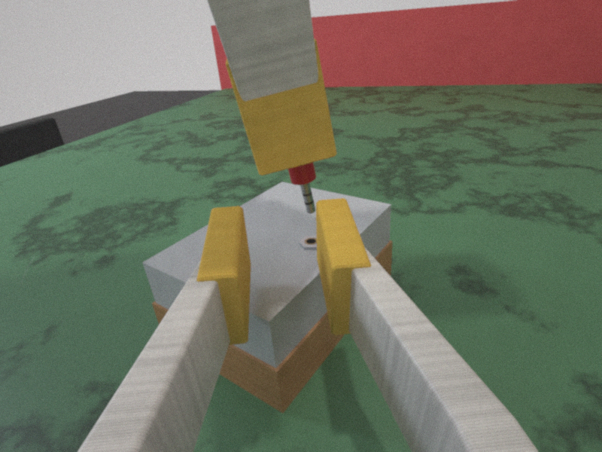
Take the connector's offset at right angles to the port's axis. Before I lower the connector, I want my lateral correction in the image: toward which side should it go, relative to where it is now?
The left.

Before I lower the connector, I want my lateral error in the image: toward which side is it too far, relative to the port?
The right.

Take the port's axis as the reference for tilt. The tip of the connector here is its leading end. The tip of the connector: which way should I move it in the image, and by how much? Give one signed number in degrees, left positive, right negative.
8°

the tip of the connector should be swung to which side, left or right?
left

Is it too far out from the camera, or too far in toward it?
Too far in toward the camera, 3.5 mm.

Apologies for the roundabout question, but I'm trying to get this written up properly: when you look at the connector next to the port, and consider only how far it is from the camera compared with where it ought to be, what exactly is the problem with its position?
It's too close to the camera
